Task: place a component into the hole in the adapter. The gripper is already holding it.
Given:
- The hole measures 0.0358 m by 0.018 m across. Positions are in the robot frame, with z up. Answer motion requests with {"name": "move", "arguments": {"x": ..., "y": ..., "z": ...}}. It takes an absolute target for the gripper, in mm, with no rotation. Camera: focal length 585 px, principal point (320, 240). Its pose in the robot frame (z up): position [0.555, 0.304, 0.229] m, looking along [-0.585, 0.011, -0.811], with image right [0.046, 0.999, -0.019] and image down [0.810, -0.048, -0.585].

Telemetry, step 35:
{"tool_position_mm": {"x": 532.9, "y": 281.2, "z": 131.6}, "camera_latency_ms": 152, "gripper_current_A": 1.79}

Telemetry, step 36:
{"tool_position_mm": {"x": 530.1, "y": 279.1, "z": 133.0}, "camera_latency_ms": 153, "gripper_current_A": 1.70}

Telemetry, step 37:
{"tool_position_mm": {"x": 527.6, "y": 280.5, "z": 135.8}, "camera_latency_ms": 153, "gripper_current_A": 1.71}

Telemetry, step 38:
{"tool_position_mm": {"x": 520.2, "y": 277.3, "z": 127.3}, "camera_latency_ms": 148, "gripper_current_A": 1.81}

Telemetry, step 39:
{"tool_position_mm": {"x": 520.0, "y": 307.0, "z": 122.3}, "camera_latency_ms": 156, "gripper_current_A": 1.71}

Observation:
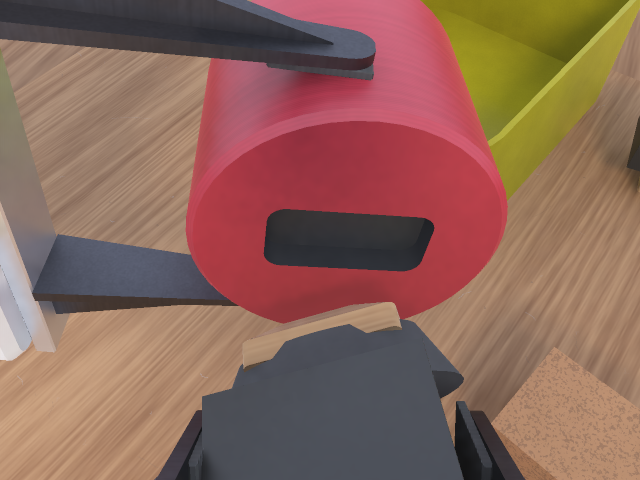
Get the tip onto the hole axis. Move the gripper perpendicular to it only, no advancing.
{"name": "move", "arguments": {"x": 519.3, "y": 313.4, "z": 128.8}}
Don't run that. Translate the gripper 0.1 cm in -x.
{"name": "move", "arguments": {"x": 519.0, "y": 307.0, "z": 122.3}}
